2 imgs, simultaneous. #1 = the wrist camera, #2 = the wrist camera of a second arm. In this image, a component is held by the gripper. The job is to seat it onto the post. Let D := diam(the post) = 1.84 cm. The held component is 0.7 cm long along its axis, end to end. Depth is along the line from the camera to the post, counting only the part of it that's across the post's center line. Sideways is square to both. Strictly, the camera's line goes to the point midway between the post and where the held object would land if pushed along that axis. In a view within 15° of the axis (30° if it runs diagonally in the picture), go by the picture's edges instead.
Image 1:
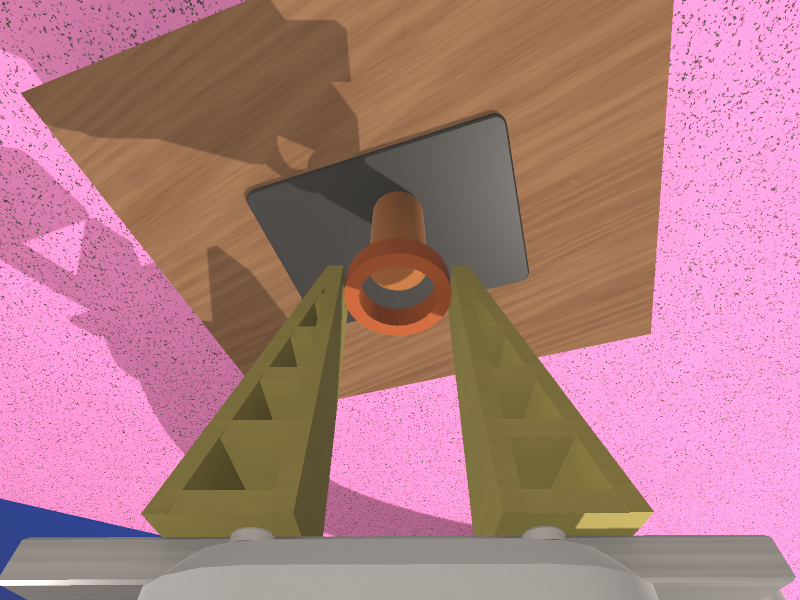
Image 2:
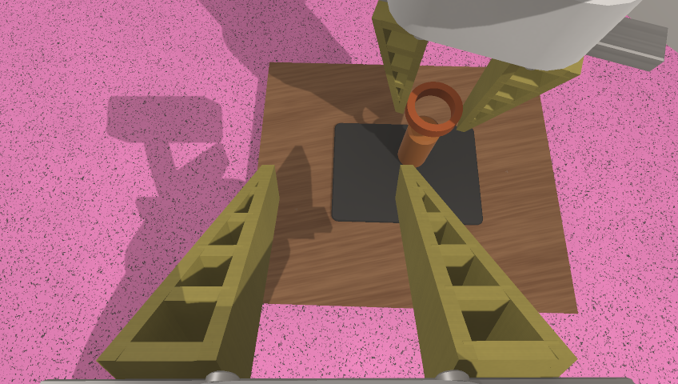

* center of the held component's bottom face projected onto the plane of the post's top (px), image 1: [398, 259]
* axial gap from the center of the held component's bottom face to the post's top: 11.2 mm
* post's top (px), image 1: [397, 269]
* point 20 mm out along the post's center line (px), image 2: [434, 109]
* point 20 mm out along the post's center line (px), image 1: [397, 311]
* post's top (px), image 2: [424, 128]
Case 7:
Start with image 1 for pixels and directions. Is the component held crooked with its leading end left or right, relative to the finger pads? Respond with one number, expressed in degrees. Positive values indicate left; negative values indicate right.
0
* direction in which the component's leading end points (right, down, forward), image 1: [0.00, -0.65, 0.76]
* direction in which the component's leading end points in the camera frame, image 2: [0.02, 0.26, 0.96]
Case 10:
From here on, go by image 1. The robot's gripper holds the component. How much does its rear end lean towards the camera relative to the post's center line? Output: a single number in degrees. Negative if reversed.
-3
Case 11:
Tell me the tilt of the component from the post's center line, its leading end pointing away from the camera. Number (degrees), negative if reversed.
-3
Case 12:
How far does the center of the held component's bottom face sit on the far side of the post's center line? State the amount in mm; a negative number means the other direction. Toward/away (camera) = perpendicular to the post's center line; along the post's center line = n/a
-3.5
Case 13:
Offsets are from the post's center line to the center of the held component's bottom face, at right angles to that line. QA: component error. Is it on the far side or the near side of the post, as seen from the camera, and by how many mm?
Near side, 3.5 mm
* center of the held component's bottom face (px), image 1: [397, 281]
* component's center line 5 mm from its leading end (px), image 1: [397, 292]
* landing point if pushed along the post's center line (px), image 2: [426, 123]
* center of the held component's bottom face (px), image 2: [431, 112]
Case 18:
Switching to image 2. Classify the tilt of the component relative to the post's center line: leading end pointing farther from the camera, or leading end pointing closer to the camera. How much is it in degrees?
farther, 3°
